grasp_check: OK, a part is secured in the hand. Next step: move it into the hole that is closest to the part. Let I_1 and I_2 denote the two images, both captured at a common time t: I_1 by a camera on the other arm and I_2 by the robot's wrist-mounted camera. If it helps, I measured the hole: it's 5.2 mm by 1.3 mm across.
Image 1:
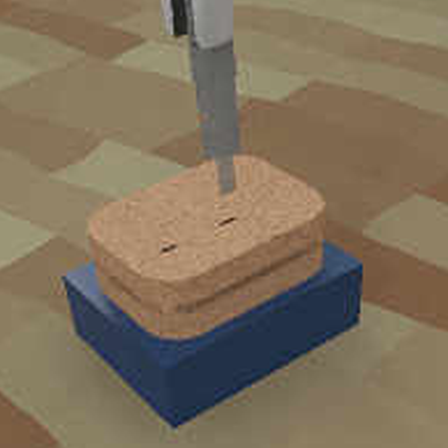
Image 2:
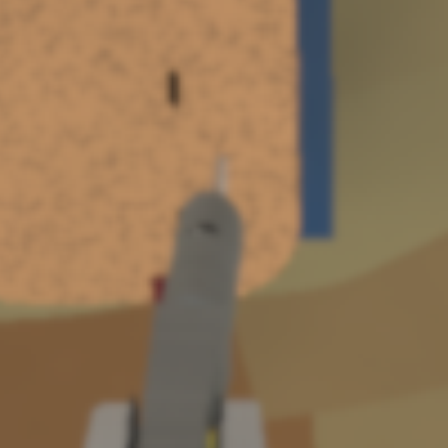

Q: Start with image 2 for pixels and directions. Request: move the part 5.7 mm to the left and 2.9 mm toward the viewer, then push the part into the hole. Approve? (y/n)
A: No. Tilt the part's rear end 5 degrees to the right, pivoting on its tip. Then make that move, and push it straight in.
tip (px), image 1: [227, 192]
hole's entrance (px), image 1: [228, 221]
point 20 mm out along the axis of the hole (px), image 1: [223, 150]
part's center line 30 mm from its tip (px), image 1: [213, 68]
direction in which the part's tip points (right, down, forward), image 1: [0.12, 0.75, 0.65]
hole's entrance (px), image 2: [173, 88]
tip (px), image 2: [221, 171]
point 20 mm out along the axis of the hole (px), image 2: [165, 189]
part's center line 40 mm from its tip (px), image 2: [179, 425]
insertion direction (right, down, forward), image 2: [-0.06, -0.54, 0.84]
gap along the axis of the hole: 11.9 mm
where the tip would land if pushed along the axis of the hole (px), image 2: [222, 112]
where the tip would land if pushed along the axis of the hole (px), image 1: [230, 234]
